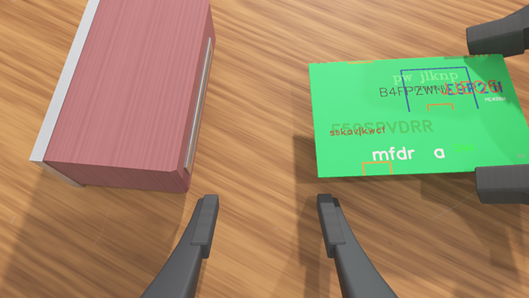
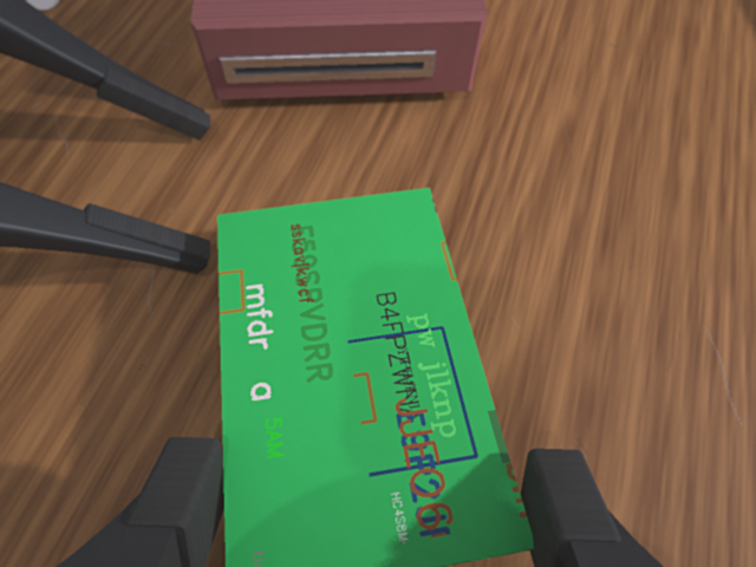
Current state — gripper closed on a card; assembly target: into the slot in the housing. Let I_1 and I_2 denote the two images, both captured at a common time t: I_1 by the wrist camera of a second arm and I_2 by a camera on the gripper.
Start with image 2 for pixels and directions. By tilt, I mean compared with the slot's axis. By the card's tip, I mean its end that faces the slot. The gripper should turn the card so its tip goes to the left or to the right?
So the tip goes to the right.
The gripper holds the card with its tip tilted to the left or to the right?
The tip is tilted to the left.
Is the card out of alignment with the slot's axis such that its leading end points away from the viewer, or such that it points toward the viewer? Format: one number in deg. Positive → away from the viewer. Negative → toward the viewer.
+4
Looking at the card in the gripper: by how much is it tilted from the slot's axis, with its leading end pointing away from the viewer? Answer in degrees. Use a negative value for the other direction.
+4
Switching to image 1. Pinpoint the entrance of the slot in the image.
(201, 102)
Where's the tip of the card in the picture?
(312, 116)
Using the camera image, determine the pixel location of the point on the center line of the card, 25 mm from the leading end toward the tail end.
(372, 114)
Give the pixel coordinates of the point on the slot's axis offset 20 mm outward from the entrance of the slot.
(247, 106)
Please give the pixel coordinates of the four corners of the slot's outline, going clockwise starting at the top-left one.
(210, 47), (211, 51), (190, 164), (189, 162)
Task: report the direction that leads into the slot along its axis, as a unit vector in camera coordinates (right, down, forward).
[-1.00, -0.09, 0.02]
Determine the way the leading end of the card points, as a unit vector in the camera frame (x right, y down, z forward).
[-1.00, 0.04, 0.04]
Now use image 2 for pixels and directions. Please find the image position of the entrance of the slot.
(329, 68)
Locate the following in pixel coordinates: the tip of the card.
(325, 201)
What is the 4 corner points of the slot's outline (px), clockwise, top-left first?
(232, 68), (424, 61), (423, 69), (234, 75)
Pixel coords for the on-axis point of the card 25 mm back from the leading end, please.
(338, 283)
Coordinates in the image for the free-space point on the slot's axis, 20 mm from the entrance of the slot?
(330, 118)
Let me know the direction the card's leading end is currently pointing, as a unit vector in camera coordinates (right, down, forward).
[-0.17, -0.83, 0.53]
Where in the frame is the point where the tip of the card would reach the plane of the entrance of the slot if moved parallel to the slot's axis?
(323, 71)
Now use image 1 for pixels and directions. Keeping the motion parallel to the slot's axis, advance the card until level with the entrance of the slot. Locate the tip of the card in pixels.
(200, 107)
